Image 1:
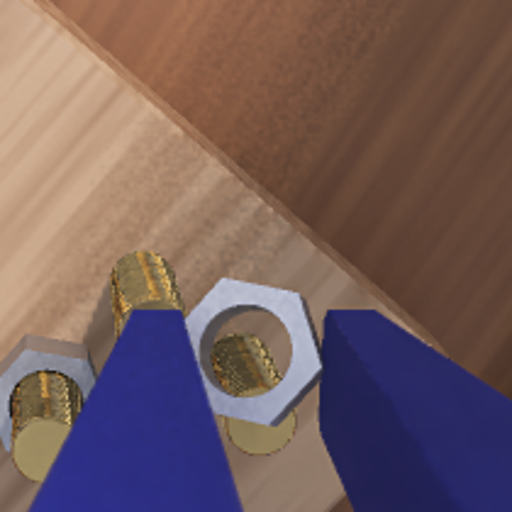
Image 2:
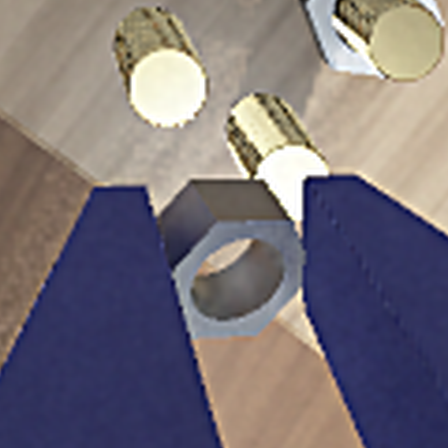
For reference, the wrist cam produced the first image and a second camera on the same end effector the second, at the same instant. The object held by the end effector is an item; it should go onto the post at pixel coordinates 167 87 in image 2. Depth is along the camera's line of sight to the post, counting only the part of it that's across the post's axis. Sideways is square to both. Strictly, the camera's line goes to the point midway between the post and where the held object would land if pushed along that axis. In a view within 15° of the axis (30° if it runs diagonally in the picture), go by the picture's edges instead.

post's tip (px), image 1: (261, 423)
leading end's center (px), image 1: (255, 355)
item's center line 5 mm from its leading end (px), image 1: (248, 352)
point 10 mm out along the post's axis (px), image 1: (273, 455)
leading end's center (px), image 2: (210, 235)
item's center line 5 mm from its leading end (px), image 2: (230, 268)
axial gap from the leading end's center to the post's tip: 11.8 mm
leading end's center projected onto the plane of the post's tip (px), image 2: (196, 199)
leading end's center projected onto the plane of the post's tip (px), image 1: (242, 323)
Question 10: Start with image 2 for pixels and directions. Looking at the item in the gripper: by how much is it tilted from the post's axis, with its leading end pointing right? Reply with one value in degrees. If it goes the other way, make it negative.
-8
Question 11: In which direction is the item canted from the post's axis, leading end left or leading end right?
left
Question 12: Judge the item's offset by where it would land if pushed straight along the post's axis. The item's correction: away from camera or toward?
Toward the camera.
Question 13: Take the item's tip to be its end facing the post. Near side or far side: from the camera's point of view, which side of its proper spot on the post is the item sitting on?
Far side
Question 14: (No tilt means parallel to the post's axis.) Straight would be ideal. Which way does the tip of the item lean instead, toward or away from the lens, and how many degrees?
Toward the lens, 24°
